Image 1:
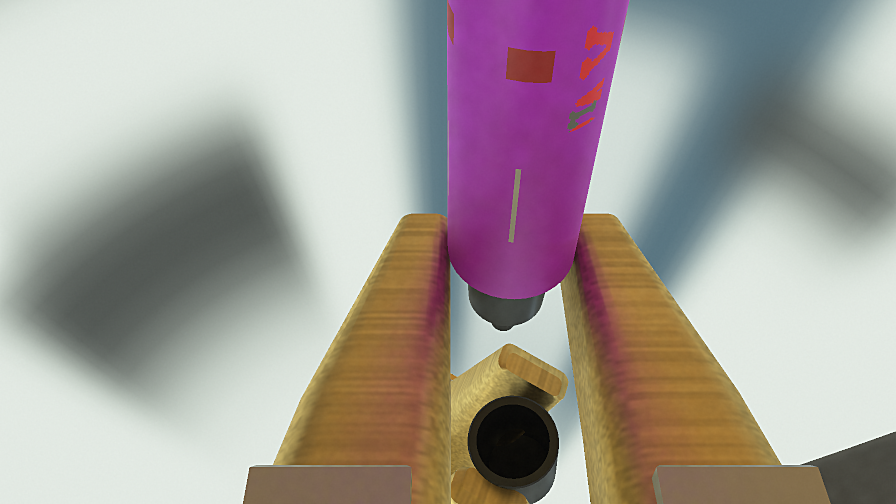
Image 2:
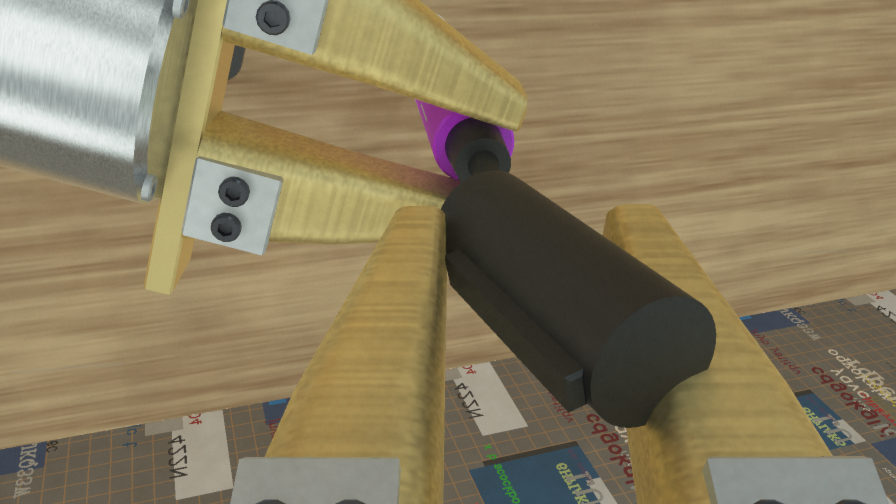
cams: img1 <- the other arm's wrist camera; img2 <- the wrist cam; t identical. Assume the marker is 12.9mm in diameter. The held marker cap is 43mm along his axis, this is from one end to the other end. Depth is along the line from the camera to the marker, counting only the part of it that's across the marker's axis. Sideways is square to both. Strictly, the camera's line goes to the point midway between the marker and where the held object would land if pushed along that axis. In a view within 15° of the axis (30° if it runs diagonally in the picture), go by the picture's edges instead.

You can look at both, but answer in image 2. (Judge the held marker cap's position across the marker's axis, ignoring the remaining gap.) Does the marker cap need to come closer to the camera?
No.
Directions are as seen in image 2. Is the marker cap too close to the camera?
Yes.
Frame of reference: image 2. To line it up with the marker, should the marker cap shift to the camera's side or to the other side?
the other side
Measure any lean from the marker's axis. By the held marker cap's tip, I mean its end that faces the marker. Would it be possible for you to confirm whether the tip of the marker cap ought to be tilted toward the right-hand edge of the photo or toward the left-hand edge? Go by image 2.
It ought to be tilted toward the right-hand edge.
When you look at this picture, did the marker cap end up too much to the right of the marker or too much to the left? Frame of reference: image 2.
left
